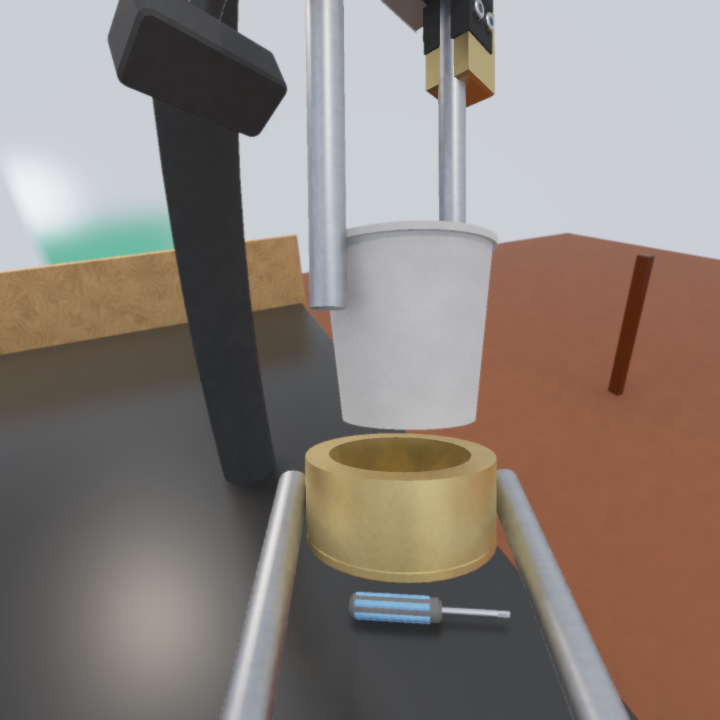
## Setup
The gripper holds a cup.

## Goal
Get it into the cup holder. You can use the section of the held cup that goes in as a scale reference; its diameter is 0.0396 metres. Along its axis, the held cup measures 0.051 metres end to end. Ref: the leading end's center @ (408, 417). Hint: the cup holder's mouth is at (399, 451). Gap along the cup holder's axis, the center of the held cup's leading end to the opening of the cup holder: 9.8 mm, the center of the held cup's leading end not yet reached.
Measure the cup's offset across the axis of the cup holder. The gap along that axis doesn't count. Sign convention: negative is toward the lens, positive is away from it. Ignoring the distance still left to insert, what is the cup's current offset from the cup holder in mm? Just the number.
3

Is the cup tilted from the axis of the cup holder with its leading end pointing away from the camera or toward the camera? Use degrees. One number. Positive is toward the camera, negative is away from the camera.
0.1
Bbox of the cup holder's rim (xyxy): [329, 437, 470, 472]
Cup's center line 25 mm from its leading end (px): (407, 334)
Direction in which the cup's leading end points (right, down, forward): [0.01, 1.00, 0.02]
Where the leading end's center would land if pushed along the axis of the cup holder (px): (408, 449)
